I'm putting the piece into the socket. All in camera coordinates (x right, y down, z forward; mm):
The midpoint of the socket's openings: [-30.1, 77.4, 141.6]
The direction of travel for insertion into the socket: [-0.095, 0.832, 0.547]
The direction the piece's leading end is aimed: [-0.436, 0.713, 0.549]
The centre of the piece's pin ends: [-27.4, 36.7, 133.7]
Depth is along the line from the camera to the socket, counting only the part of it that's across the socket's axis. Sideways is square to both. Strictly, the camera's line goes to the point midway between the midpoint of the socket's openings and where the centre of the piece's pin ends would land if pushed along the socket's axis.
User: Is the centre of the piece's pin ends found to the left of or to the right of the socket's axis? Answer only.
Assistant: right

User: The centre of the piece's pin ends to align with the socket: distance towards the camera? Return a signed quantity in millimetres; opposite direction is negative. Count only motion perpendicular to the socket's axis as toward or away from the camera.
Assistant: 16

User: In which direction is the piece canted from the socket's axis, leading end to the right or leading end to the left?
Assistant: left

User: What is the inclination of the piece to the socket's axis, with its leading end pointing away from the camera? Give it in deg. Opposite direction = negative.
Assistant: 8.2
